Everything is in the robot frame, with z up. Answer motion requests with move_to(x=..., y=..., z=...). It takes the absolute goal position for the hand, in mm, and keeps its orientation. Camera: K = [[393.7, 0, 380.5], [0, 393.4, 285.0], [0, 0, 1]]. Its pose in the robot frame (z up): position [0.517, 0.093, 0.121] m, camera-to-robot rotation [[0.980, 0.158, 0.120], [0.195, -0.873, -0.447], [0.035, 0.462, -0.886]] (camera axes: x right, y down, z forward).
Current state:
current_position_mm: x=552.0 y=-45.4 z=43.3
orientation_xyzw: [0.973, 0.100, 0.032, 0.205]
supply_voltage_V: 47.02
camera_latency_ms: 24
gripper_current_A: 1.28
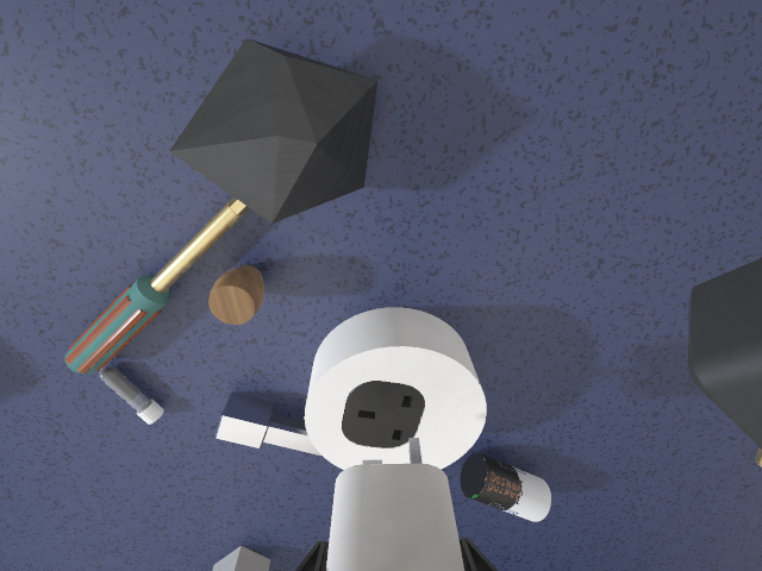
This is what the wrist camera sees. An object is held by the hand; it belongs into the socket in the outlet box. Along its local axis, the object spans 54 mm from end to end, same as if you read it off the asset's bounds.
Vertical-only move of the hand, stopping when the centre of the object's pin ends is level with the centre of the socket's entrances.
move_to(x=552.0, y=-45.4, z=18.0)
